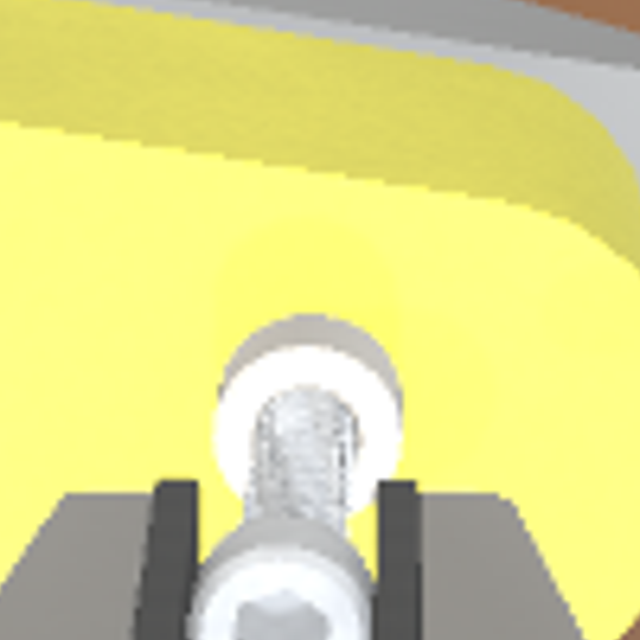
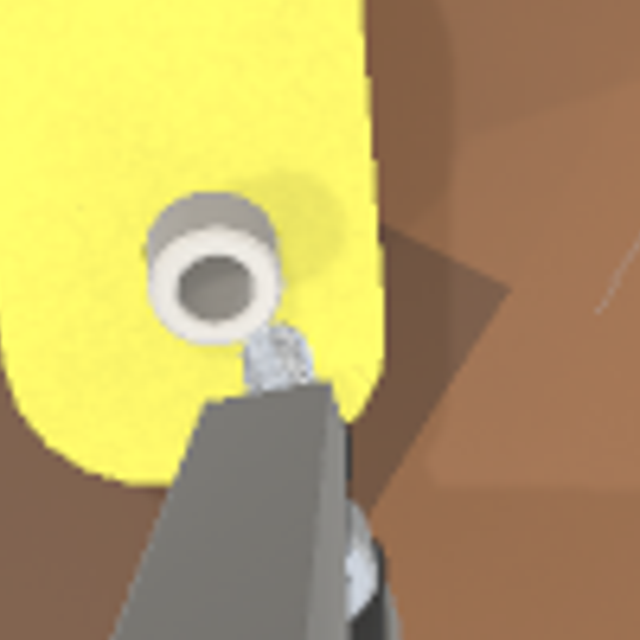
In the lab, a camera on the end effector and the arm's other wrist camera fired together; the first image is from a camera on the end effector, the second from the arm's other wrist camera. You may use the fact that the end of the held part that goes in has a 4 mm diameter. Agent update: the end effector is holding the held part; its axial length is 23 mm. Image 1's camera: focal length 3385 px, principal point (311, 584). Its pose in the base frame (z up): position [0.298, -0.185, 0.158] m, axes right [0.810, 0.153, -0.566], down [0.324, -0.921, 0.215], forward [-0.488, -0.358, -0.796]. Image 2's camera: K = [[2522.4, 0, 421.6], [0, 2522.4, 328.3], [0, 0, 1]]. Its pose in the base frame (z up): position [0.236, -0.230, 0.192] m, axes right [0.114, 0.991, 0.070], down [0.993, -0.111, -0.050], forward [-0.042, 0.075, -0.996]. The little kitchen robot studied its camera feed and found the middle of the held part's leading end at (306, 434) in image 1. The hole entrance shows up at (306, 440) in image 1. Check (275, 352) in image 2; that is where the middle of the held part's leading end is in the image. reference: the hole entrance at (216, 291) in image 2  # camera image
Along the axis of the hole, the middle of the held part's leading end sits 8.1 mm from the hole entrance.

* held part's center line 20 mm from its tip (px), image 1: (284, 610)
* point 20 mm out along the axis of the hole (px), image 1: (290, 613)
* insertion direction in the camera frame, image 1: [0.03, -0.36, 0.93]
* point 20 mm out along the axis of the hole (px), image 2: (235, 478)
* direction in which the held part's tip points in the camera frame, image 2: [-0.14, -0.49, 0.86]
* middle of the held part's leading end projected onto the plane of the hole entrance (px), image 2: (265, 282)
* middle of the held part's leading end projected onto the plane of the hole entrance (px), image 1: (312, 373)
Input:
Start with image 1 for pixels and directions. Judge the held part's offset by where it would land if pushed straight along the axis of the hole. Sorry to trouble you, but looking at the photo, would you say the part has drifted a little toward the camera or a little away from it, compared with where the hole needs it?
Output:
toward
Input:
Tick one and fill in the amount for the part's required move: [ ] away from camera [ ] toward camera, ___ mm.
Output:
Away from camera, 3.0 mm
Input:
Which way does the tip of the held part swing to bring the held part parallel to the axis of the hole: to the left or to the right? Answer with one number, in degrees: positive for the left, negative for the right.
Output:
1
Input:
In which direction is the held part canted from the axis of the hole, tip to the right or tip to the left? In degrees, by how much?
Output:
right, 1°
